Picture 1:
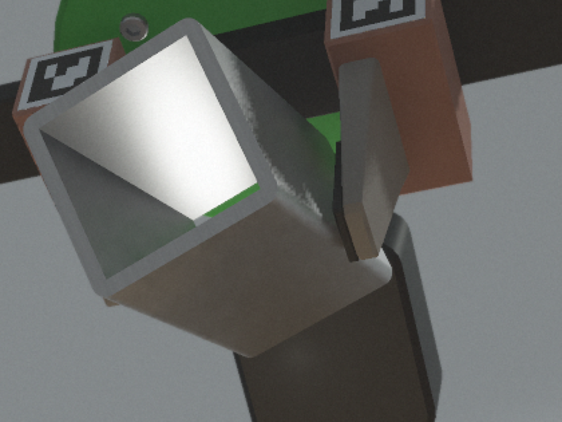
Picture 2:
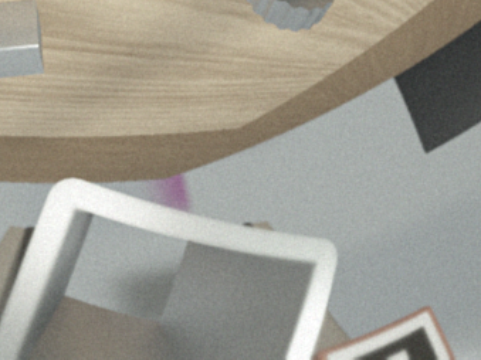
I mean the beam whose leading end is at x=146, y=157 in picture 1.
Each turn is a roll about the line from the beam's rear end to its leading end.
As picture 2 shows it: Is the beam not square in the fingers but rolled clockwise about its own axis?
Yes
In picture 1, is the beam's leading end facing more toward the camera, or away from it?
Toward
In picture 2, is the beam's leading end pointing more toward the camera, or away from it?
Away
